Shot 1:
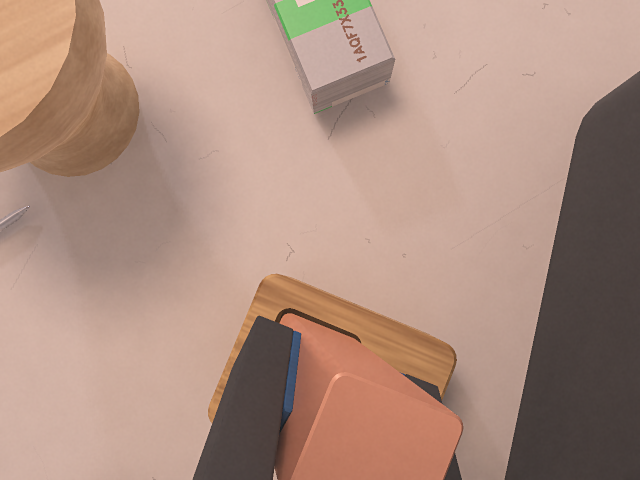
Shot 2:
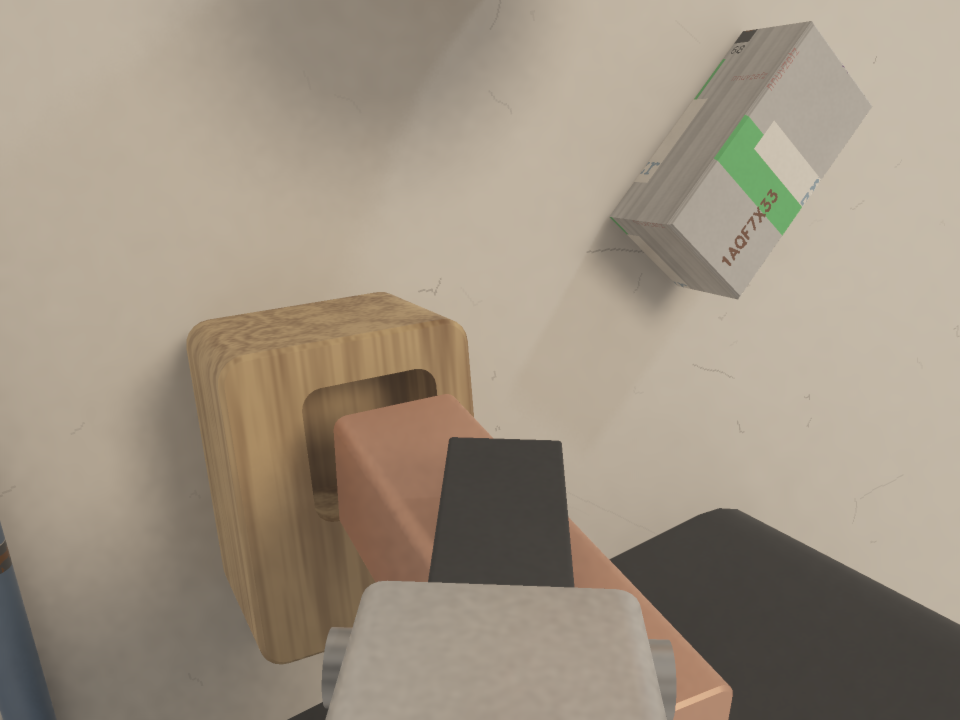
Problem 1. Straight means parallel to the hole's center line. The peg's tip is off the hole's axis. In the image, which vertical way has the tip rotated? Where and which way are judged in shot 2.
Up
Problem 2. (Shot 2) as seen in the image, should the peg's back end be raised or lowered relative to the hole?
it should be raised.
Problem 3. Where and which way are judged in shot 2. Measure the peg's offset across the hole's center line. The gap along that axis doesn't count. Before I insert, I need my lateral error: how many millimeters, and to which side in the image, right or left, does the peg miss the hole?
0.7 mm, right
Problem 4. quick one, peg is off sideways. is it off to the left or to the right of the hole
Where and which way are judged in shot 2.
to the right
